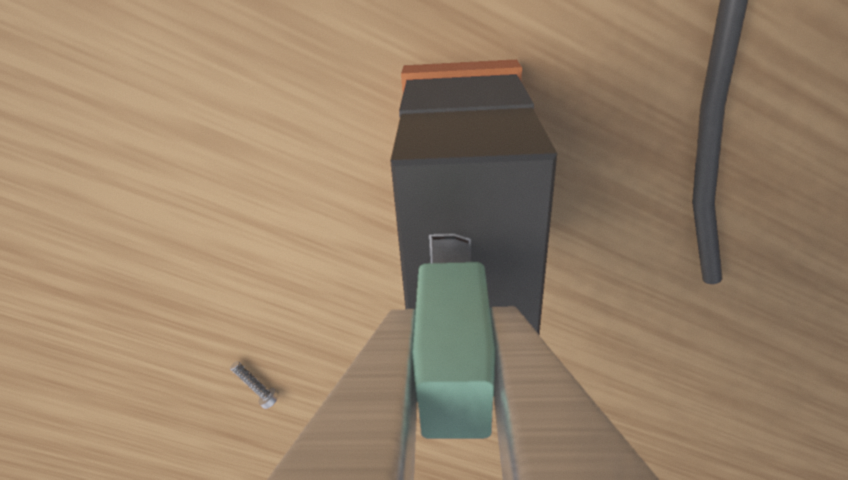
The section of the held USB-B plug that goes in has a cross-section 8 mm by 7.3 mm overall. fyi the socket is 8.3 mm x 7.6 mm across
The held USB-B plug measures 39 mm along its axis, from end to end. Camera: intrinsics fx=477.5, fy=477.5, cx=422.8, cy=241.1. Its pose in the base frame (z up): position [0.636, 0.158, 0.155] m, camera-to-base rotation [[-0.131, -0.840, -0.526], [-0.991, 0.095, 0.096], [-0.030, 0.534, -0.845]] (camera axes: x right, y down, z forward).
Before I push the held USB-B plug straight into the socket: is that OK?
Yes. It's lined up and straight, so push it straight in.
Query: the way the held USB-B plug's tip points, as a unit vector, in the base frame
[0.00, -0.01, -1.00]
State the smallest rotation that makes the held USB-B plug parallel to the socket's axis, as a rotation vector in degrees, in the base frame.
[0, 0, 0]
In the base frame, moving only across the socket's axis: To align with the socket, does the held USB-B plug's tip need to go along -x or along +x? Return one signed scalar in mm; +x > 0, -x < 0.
0
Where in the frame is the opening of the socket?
(450, 252)
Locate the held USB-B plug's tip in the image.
(451, 255)
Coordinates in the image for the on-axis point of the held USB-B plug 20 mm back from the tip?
(453, 320)
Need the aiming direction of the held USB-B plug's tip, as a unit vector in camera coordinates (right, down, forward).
[0.04, -0.53, 0.84]
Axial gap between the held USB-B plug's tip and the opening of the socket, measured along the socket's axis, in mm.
1 mm
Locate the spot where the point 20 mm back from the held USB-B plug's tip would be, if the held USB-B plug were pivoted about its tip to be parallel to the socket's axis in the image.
(453, 320)
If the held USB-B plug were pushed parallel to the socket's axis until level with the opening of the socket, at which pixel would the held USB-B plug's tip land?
(451, 252)
